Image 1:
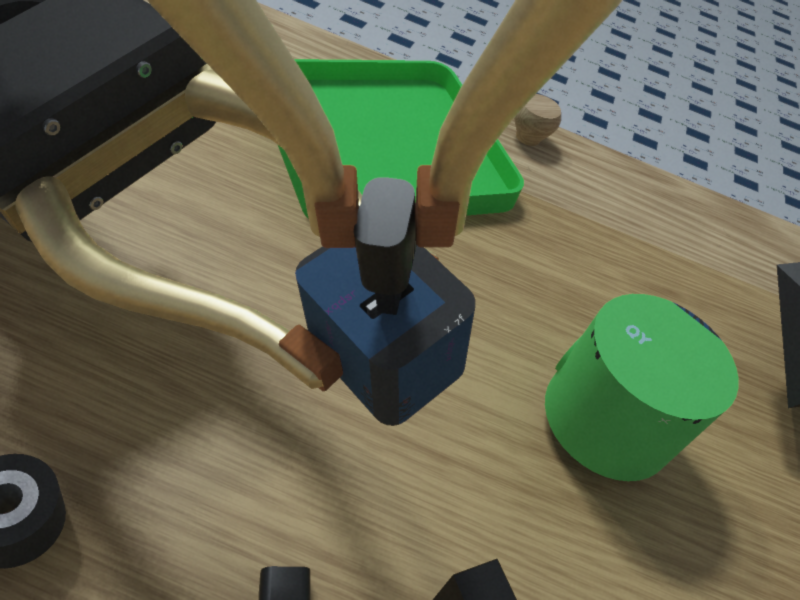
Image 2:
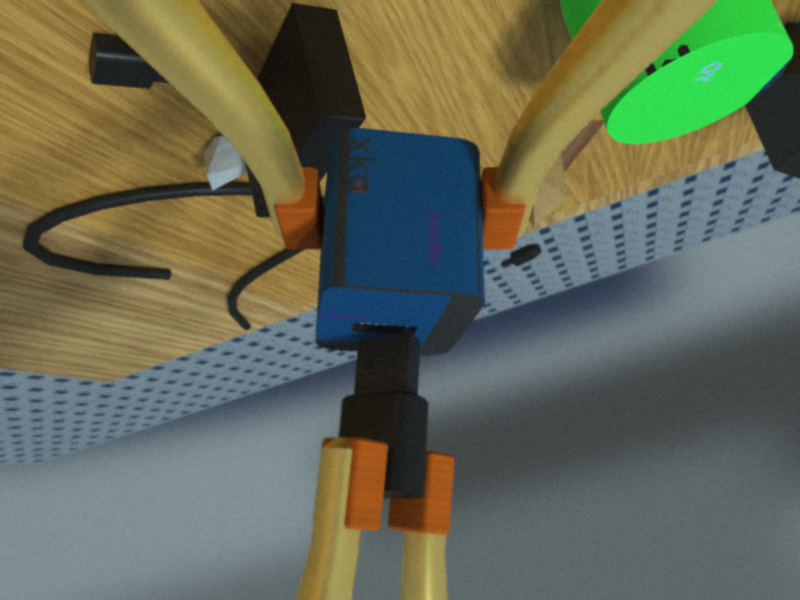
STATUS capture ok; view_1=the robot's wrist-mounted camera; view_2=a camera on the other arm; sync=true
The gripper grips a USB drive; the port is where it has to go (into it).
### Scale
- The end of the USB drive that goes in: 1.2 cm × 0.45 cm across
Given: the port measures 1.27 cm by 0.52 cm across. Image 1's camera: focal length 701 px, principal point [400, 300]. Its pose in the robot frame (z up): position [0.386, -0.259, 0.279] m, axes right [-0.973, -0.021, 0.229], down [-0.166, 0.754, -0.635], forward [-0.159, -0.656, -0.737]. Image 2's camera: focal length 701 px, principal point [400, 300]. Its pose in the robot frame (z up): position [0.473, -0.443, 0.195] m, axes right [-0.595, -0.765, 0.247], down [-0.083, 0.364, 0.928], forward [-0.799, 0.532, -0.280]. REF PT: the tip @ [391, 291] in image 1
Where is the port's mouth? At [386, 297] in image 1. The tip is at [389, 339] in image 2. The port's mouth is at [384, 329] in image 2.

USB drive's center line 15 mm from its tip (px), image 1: [388, 254]
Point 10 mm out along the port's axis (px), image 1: [386, 272]
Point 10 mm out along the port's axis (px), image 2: [383, 378]
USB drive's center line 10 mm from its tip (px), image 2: [385, 388]
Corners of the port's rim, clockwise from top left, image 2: [353, 322], [418, 326], [413, 335], [351, 331]
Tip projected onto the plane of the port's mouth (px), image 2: [389, 330]
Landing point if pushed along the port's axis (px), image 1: [392, 296]
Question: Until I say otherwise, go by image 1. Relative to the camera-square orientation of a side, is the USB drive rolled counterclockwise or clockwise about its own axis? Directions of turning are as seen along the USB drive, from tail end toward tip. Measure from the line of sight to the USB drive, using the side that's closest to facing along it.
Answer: Clockwise
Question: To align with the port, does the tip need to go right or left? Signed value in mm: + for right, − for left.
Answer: -1
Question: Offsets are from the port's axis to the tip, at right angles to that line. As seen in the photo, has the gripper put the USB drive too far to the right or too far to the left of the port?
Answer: It has put it too far to the right.
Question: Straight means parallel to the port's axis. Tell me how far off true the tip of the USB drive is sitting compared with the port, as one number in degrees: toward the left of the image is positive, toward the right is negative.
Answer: -2°
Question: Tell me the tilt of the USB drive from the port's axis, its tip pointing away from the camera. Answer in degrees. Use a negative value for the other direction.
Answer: 2
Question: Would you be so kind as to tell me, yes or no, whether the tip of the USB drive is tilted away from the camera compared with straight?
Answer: Yes
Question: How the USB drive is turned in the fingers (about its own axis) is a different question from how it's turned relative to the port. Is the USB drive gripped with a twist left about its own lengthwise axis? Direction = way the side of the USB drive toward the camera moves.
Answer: Yes
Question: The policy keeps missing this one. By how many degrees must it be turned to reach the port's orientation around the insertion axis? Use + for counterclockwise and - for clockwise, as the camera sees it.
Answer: -39°
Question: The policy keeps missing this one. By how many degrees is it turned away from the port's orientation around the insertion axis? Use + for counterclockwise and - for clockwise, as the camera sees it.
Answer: 39°
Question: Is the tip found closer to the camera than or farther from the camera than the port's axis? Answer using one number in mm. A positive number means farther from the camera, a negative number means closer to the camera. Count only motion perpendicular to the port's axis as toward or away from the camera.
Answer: 0
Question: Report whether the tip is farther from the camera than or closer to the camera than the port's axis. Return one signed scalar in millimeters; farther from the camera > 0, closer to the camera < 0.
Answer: 0
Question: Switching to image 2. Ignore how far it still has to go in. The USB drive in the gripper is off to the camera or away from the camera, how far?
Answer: Away from the camera, 1 mm.
